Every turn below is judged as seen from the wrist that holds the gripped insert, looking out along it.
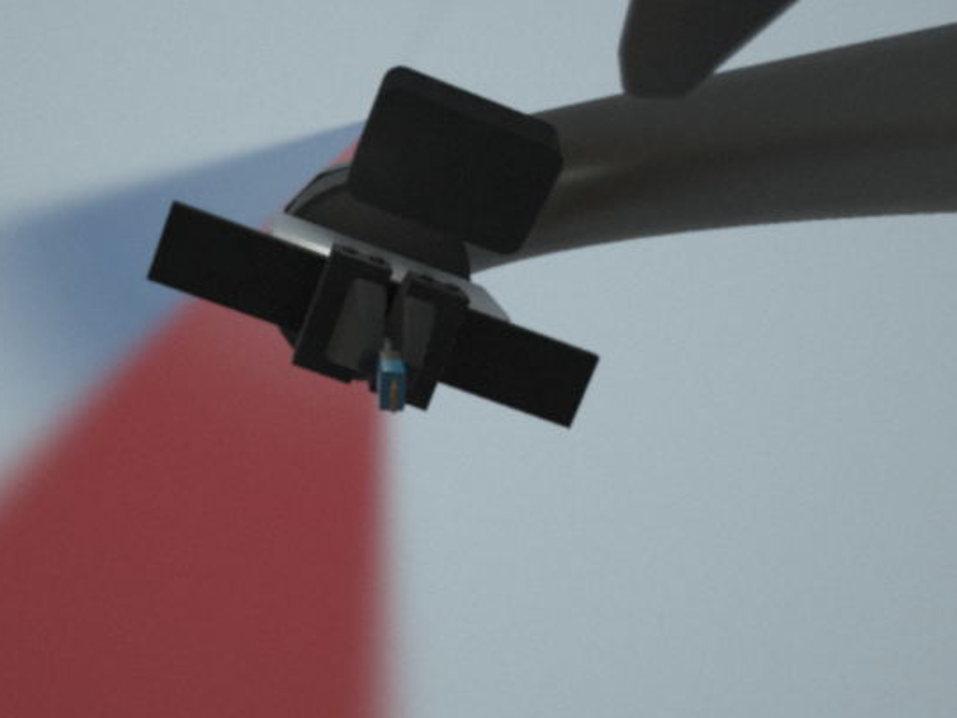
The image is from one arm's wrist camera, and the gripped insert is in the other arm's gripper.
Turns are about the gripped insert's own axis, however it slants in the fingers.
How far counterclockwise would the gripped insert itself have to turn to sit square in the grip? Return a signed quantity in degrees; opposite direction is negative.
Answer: 18
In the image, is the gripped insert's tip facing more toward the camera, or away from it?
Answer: toward
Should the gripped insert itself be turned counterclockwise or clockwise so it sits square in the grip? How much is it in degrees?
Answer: counterclockwise, 18 degrees
